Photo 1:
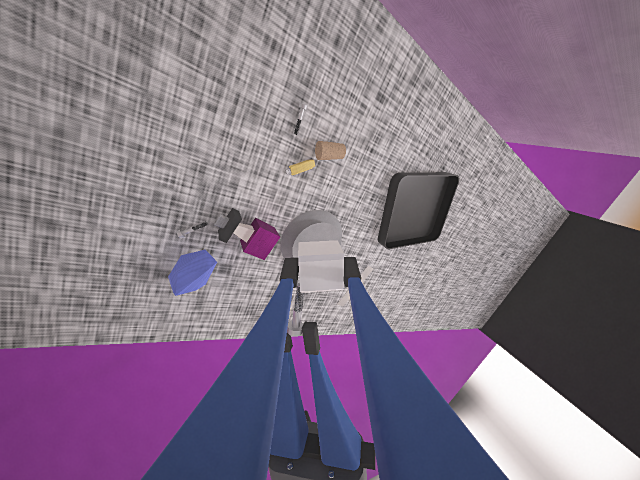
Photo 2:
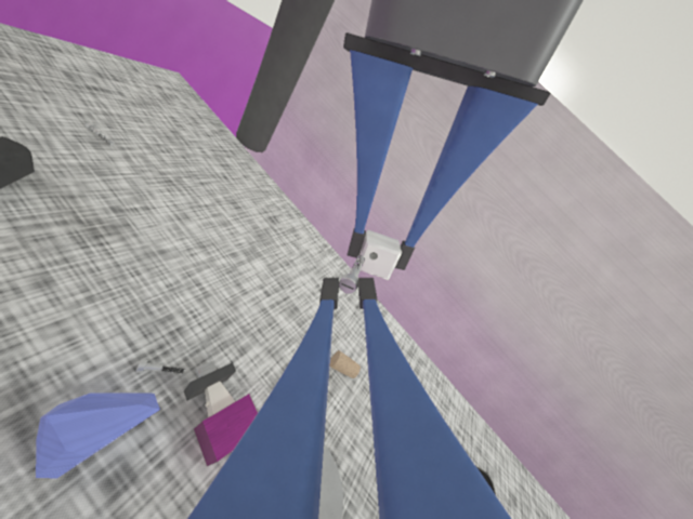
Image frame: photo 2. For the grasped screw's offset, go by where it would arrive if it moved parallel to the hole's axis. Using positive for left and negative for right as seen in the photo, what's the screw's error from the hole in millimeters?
+8.6 mm

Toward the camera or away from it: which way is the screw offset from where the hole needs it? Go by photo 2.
Away

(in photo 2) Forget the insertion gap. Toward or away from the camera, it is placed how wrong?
Too far away from the camera

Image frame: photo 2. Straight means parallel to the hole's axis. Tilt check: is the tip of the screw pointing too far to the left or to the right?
right

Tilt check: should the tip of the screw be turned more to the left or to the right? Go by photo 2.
left

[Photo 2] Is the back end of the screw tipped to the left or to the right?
left
